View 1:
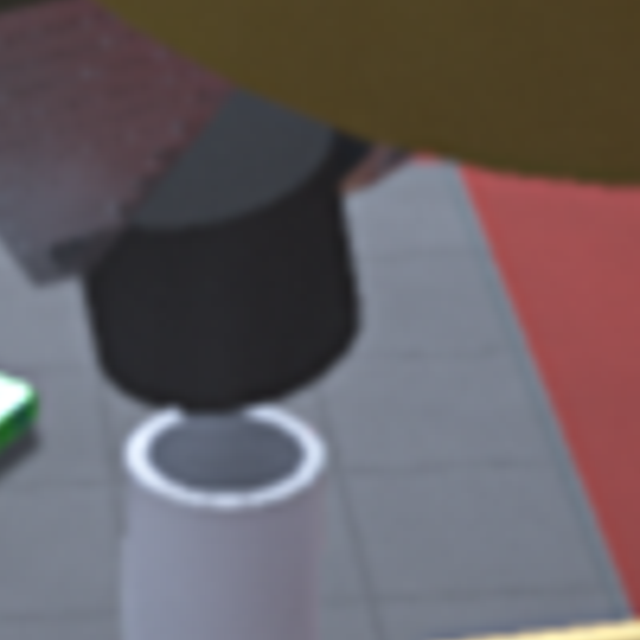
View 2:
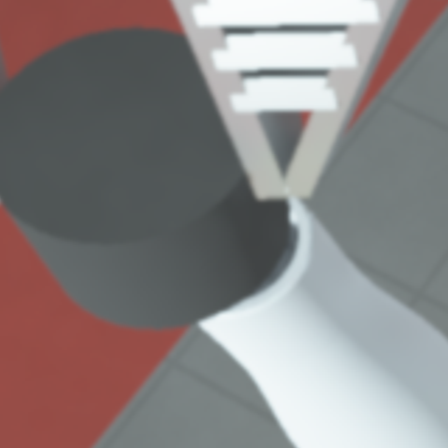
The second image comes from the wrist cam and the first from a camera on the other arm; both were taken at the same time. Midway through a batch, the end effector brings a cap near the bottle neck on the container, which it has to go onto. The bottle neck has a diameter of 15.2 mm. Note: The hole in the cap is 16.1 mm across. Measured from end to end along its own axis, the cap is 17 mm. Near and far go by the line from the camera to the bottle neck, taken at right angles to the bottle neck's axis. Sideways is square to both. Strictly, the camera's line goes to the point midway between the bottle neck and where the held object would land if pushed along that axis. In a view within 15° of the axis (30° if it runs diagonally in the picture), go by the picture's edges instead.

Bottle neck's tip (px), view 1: (225, 452)
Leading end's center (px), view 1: (229, 332)
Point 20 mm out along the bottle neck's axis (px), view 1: (229, 219)
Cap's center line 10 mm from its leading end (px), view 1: (208, 225)
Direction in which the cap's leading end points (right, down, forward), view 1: [0.14, 0.87, 0.48]
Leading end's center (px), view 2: (172, 227)
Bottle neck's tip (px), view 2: (236, 246)
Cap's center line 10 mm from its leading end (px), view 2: (145, 174)
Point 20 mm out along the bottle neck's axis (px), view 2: (140, 144)
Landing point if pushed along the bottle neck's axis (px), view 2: (213, 268)
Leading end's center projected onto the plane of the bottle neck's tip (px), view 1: (227, 433)
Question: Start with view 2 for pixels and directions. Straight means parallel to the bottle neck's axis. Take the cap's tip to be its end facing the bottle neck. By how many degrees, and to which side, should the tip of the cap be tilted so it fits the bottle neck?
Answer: 9° to the right
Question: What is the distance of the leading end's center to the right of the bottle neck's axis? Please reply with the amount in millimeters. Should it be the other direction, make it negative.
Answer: -2.9
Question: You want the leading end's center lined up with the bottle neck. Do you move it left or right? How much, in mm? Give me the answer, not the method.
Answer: Right, 2.9 mm
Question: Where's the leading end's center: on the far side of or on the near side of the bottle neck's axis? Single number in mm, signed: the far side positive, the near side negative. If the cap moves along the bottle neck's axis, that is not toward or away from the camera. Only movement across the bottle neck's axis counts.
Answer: -0.3
